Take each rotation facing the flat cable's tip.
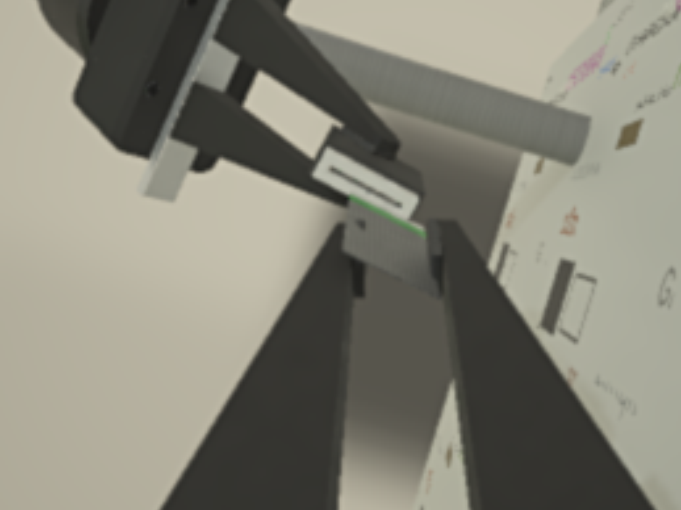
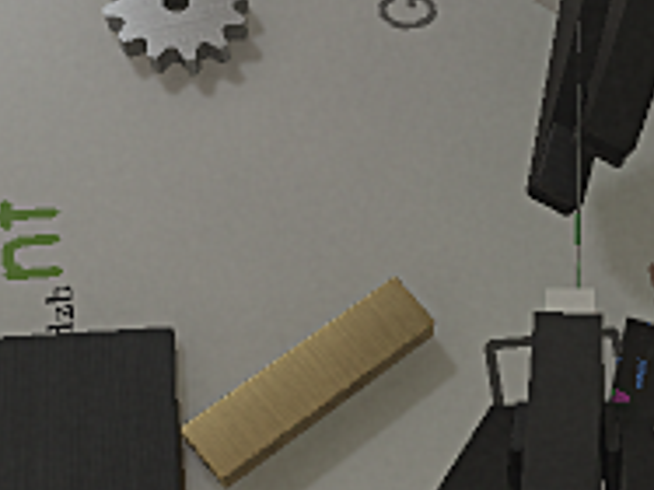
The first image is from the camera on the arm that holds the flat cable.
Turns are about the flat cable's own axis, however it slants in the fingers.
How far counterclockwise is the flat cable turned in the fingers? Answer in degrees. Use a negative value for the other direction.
29.6

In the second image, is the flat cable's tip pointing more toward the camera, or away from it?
toward
